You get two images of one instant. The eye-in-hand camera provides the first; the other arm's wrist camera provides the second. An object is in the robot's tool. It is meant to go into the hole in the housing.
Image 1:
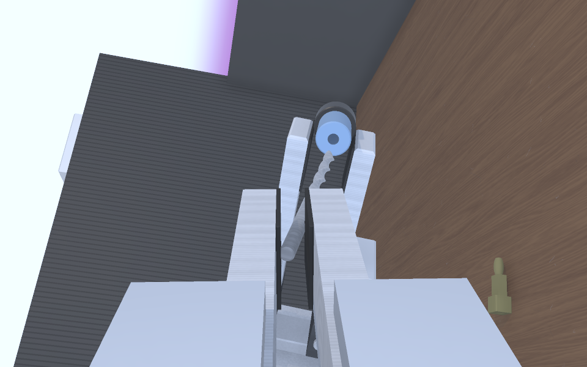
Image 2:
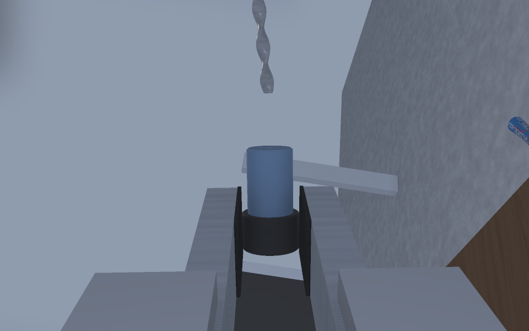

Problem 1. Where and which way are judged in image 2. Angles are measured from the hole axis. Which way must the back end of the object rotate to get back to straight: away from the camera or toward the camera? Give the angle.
Away from the camera, 4.6°
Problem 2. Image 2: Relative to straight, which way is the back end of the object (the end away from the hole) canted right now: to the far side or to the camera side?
Camera side
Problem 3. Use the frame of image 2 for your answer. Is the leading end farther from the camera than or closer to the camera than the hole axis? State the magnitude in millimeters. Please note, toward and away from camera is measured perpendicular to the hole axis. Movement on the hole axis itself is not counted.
1.5 mm closer
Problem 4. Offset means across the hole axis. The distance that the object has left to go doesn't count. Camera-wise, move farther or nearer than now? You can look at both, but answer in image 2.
Farther
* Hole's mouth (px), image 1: [333, 139]
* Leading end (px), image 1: [330, 155]
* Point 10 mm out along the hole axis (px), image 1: [332, 148]
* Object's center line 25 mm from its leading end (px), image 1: [315, 189]
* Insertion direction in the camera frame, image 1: [0.10, -0.33, 0.94]
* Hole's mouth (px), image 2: [269, 147]
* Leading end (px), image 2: [268, 92]
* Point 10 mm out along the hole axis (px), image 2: [269, 104]
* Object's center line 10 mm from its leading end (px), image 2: [263, 48]
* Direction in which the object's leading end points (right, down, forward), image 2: [0.11, 0.97, 0.22]
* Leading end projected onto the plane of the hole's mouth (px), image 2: [268, 148]
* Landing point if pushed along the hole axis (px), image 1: [331, 143]
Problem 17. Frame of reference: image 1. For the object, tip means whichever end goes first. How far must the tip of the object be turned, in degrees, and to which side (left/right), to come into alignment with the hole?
5.8 degrees, left
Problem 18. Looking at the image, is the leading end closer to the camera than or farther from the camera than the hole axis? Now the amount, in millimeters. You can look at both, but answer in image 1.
1.4 mm farther
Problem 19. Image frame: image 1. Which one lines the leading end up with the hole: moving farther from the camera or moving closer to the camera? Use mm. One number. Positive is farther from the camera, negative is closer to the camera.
-1.4
